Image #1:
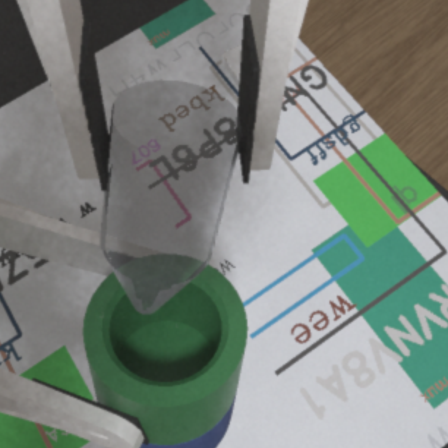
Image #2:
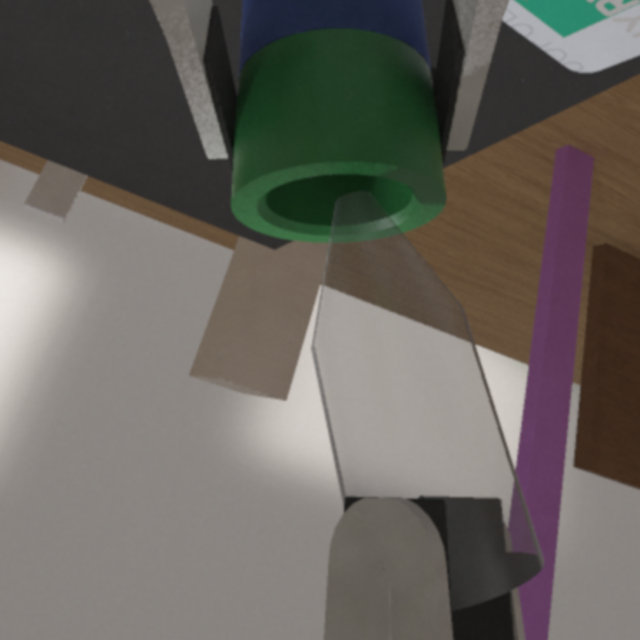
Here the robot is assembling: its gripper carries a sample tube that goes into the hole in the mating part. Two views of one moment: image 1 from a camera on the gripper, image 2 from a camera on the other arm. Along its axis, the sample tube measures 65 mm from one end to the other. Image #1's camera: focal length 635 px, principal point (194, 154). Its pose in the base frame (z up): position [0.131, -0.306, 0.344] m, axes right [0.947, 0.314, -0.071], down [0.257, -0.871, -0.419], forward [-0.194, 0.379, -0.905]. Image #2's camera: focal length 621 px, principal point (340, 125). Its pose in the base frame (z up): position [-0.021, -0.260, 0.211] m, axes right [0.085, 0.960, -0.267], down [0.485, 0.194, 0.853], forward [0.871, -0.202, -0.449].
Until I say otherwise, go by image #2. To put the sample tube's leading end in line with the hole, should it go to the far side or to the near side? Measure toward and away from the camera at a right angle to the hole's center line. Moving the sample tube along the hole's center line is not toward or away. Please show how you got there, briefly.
Image #2: tip at (353, 198), hole at (339, 208)
Image #1: tip at (146, 303), hole at (165, 323)
Let g be the gap along the axis, d the offset away from image #2's camera, and s the offset to the right in image #2
s ≈ 3.0 mm
In image #2 it looks -1.9 mm out along the axis: 0.93 g + 0.37 d = -1.9
In image #1 it looks -5.4 mm across the axis (right is positive): 0.91 d + 0.42 s = -5.4
Solving: g = 0.9 mm, d = -7.3 mm
So: Far side
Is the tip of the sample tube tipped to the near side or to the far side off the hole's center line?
Near side
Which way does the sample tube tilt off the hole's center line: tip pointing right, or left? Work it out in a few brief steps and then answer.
Tip at (353, 198)
50 mm back along its center line: (426, 476)
If it were straight, that would be at (366, 486)
The difference has a component of 60.8 px right
At about 6.12 px/mm, that's 60.8 / 6.12 = 9.9 mm
Its back end leans asin(9.9 / 50) = 11° that way, so its tip points left
So: Left
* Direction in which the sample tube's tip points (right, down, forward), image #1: [-0.15, 0.77, 0.62]
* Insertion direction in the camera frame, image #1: [-0.03, 0.66, 0.75]
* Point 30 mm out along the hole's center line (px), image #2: (344, 358)
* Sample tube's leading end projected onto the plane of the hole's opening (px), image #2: (353, 194)
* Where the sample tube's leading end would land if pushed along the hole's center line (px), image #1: (146, 305)
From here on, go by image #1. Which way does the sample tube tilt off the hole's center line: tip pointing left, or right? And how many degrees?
Left, 8 deg
